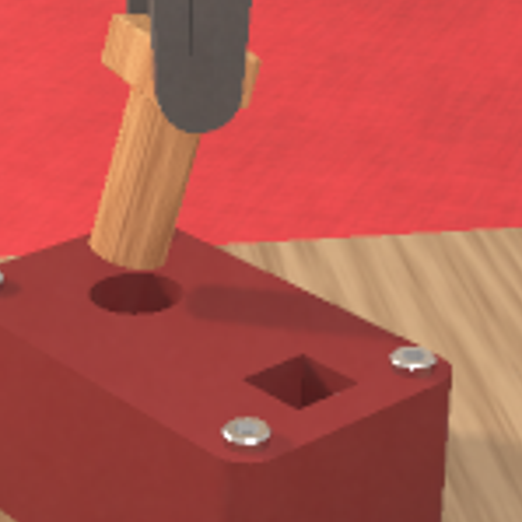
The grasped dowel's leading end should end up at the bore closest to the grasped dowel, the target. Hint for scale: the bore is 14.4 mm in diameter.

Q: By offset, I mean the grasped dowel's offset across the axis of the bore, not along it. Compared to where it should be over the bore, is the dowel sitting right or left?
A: left
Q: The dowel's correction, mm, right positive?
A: 1 mm
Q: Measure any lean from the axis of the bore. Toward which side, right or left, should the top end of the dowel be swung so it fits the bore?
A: left
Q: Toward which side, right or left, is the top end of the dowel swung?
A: right
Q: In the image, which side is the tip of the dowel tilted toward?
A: Left
